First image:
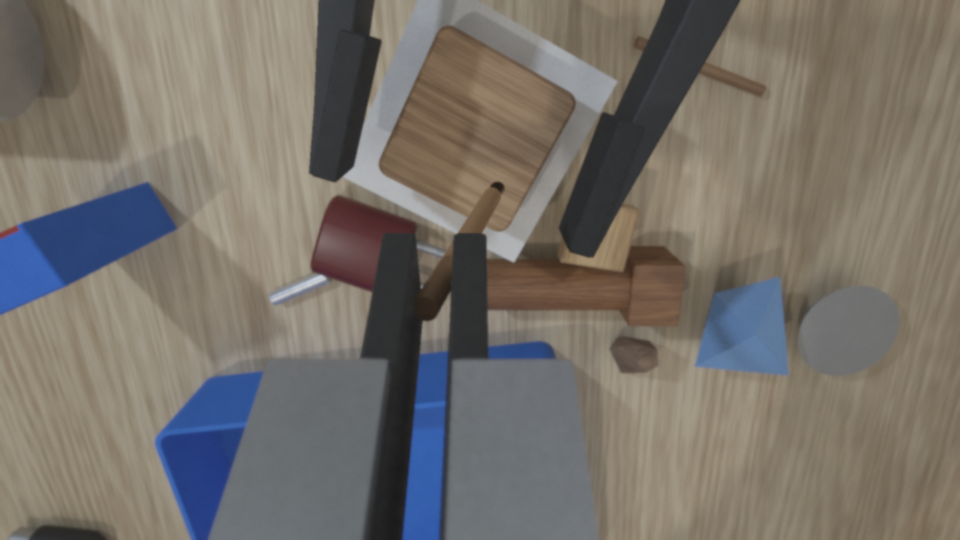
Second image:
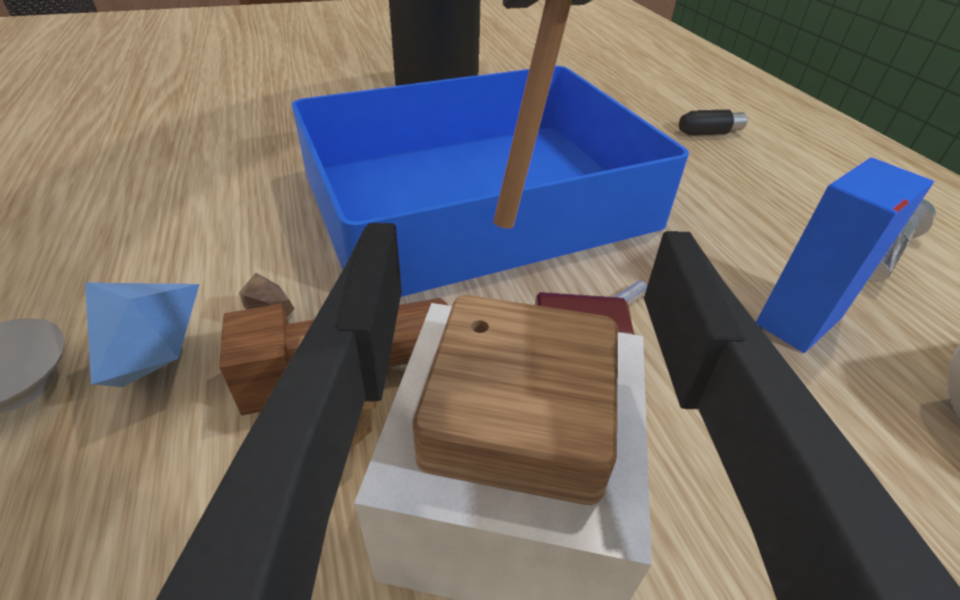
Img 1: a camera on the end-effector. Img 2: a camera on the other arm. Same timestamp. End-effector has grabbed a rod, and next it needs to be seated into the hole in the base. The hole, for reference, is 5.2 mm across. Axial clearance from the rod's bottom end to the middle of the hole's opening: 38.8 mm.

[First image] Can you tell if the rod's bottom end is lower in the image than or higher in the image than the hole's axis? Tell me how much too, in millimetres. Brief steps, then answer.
Tip at (492, 196), hole at (497, 188)
Gap along the axis ≈ 38.8 mm
Pushed straight in, it lands at (489, 171)
Its miss has a component of 17.0 px toward the top of the picture
Scale that way ≈ 2.98 px/mm
Offset = 17.0 / 2.98 = 5.7 mm
Final answer: 5.7 mm higher
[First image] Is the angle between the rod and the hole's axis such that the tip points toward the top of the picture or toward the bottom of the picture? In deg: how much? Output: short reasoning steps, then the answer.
Tip at (492, 196)
50 mm back along its center line: (440, 283)
If it were straight, that would be at (499, 253)
The difference has a component of 32.6 px toward the bottom of the picture
At about 5.11 px/mm, that's 32.6 / 5.11 = 6.4 mm
Its back end leans asin(6.4 / 50) = 7° that way, so its tip points toward the top of the picture
Final answer: 7 degrees up
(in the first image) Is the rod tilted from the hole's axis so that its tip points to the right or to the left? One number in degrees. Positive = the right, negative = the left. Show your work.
Tip at (492, 196)
50 mm back along its center line: (440, 283)
If it were straight, that would be at (499, 253)
The difference has a component of 59.1 px to the left
At about 5.42 px/mm, that's 59.1 / 5.42 = 10.9 mm
Its back end leans asin(10.9 / 50) = 13° that way, so its tip points to the right
Final answer: 13
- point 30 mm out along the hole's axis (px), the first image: (500, 209)
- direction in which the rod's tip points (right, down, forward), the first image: [0.22, -0.45, 0.87]
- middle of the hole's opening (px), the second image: (479, 326)
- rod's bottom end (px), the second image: (503, 223)
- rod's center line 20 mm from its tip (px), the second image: (524, 138)
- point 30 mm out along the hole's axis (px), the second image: (483, 242)
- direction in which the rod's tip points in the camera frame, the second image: [-0.20, 0.83, 0.52]
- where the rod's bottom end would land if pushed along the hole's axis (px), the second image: (495, 338)
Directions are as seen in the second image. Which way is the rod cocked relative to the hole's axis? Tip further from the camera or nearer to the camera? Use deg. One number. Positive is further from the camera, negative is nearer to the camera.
-11
